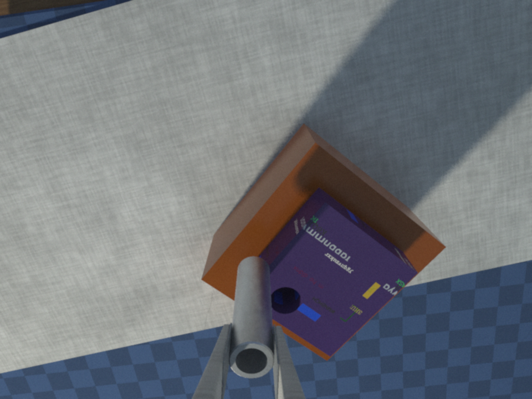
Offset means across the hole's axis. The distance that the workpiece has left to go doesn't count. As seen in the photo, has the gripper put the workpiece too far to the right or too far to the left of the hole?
It has put it too far to the left.
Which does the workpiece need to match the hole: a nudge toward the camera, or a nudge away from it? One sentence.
It needs a nudge away from the camera.
